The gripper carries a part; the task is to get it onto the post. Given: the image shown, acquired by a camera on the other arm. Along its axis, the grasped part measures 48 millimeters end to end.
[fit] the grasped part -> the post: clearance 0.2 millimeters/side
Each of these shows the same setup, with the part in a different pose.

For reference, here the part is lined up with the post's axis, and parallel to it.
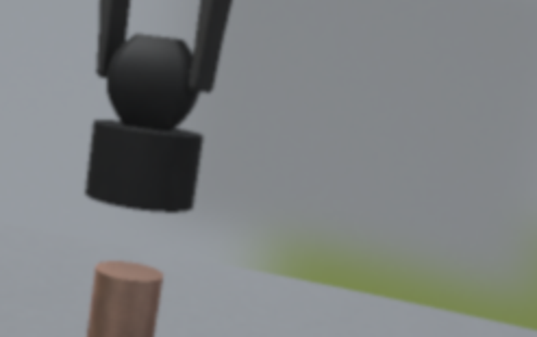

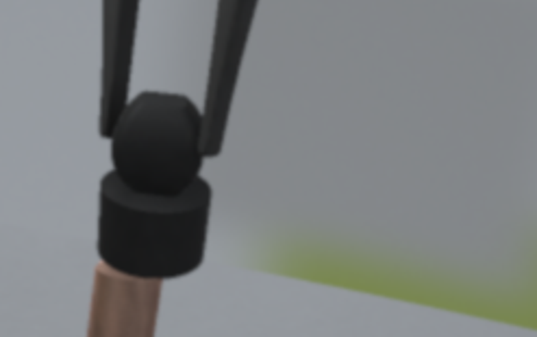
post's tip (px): (129,270)

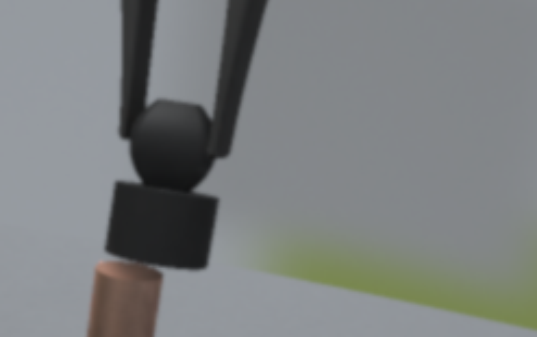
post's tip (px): (129,270)

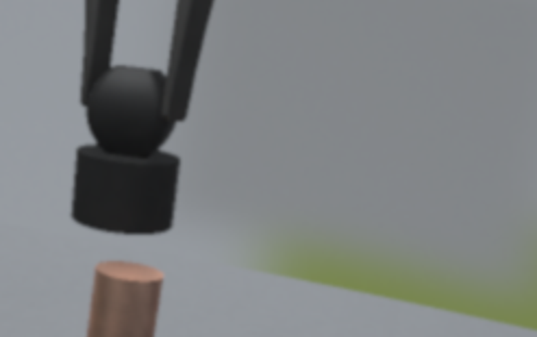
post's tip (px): (129,270)

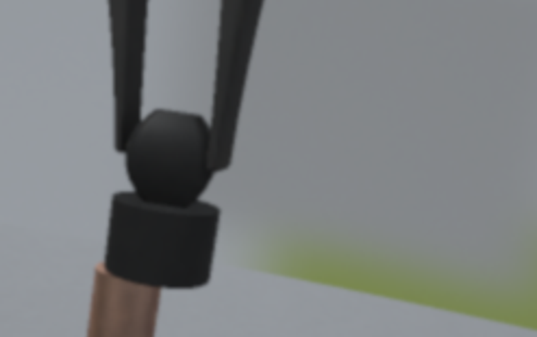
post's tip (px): (129,270)

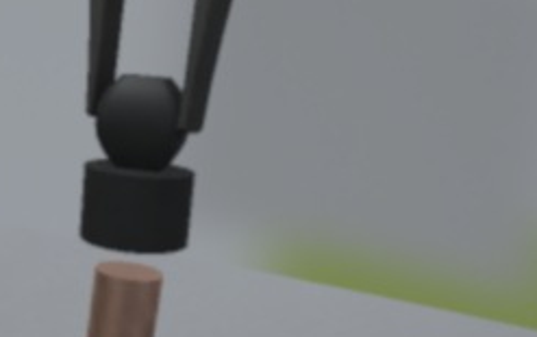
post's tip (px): (129,270)

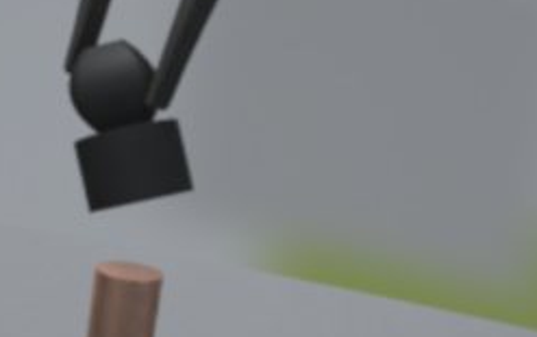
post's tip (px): (129,270)

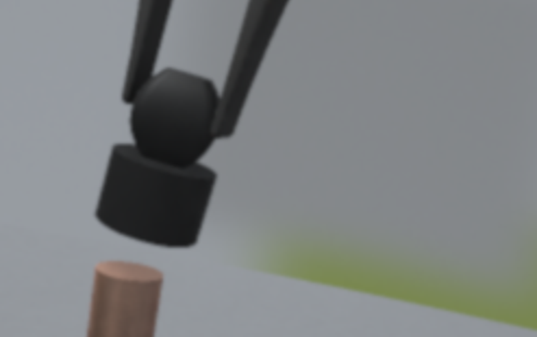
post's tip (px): (129,270)
